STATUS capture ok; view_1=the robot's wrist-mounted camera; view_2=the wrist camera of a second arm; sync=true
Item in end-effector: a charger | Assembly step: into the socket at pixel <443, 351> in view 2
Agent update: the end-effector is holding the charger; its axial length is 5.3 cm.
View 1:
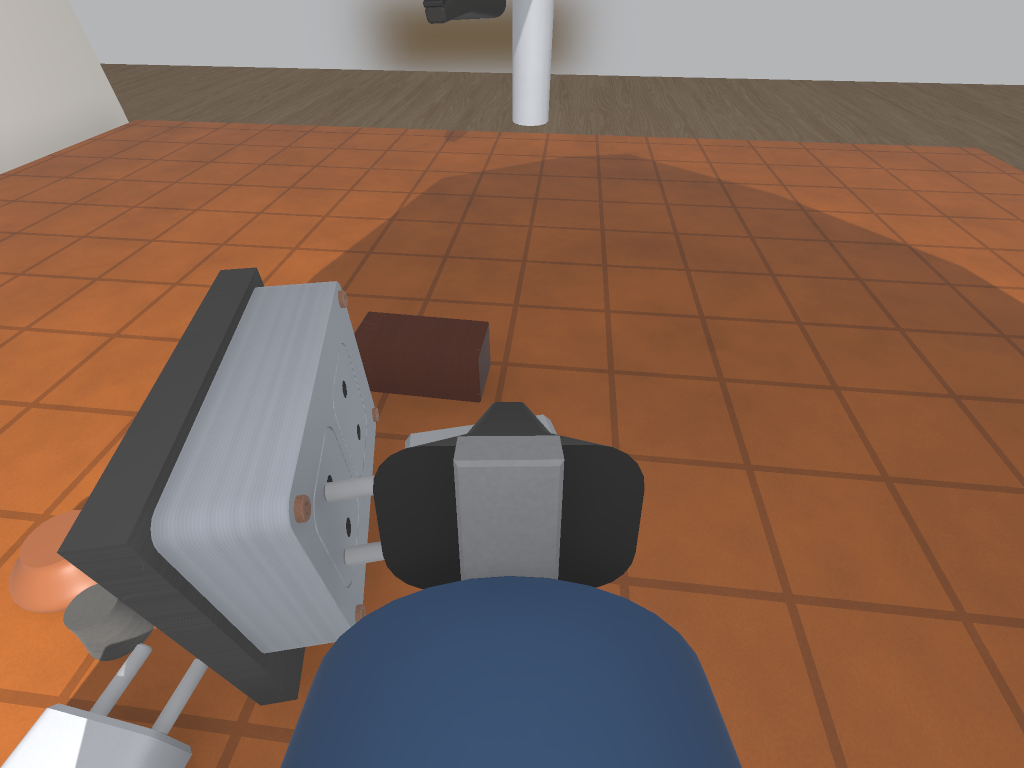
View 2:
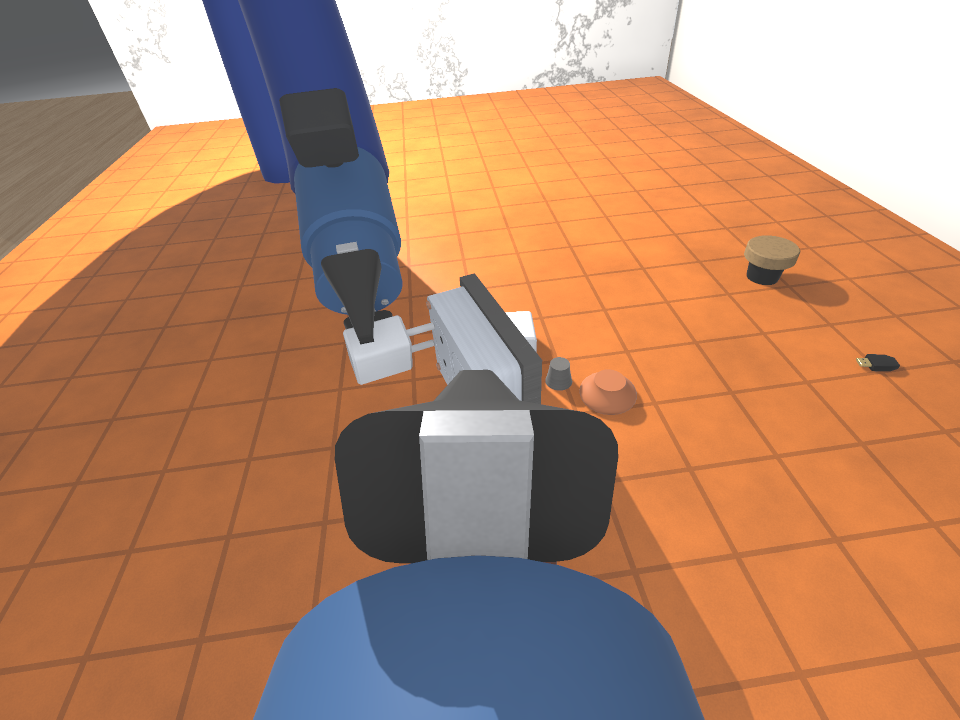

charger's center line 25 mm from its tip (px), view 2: (395, 345)
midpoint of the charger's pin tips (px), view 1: (335, 526)
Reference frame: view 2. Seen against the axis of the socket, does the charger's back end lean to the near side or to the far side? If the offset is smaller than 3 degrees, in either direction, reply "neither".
neither
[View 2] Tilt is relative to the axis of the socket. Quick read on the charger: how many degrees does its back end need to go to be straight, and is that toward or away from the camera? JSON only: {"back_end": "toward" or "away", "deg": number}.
{"back_end": "away", "deg": 2}
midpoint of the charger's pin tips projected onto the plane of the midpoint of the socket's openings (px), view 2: (436, 333)
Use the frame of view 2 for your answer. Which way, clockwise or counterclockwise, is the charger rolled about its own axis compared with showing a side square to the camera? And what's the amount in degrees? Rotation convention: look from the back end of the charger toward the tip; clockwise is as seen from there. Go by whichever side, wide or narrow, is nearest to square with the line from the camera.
counterclockwise, 33 degrees
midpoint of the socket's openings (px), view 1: (339, 507)
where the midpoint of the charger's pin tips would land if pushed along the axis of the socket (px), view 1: (327, 527)
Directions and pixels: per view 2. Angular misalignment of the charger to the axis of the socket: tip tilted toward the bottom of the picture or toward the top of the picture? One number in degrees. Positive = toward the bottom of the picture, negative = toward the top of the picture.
0
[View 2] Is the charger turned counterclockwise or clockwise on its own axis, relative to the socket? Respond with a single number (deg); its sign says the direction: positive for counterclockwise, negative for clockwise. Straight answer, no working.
-18
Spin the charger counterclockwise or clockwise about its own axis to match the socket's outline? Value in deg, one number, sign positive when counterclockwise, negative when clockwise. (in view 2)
18
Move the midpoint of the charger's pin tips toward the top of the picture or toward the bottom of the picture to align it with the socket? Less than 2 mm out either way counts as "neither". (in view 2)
down
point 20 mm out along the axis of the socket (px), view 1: (418, 497)
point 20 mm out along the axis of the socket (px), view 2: (412, 361)
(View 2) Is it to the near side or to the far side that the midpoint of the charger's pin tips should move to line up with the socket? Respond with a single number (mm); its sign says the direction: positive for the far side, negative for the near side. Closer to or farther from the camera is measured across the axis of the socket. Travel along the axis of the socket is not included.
-3
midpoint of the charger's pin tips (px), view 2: (433, 334)
